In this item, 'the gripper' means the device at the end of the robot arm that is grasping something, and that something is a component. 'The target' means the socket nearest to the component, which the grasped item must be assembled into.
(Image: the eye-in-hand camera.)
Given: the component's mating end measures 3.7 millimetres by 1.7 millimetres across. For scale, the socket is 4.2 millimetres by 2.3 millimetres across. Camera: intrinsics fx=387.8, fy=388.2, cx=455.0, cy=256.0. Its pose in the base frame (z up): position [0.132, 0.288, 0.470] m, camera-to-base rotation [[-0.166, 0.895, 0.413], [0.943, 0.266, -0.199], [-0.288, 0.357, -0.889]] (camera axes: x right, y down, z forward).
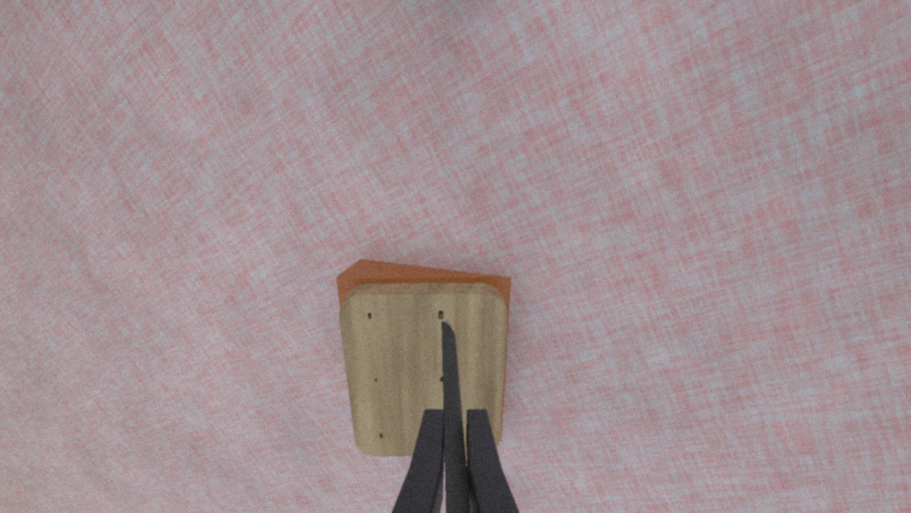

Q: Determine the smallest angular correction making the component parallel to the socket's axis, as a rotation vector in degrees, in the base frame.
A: [2, 1, 0]
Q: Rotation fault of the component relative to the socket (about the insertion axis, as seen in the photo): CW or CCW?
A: CCW
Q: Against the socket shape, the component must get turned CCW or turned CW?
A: CW
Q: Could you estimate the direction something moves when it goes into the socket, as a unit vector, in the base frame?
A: [0.05, -0.30, -0.95]
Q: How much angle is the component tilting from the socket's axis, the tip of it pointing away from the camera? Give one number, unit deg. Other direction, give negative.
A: 1
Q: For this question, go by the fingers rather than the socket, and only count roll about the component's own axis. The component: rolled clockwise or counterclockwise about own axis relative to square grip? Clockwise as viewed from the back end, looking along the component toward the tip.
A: counterclockwise
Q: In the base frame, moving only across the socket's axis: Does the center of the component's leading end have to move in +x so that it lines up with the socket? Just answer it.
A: yes
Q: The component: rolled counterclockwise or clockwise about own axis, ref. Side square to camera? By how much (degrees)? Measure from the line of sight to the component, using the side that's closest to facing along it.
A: Can't tell exactly from this view: probably between 19° counterclockwise and 49° counterclockwise. I'd look again from closer, or from another side.
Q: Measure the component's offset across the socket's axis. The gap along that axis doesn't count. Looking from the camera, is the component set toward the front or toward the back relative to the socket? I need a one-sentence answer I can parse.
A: It is set toward the front.
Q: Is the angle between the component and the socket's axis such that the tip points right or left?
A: left
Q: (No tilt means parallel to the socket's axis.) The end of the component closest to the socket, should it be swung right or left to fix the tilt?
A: It should be swung right.
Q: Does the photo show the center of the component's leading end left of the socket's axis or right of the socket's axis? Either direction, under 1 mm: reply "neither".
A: right
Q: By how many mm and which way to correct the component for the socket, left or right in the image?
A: 3 mm left
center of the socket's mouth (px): (440, 315)
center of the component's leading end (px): (448, 323)
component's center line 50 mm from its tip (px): (453, 421)
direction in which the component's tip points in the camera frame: [-0.05, -0.35, 0.93]
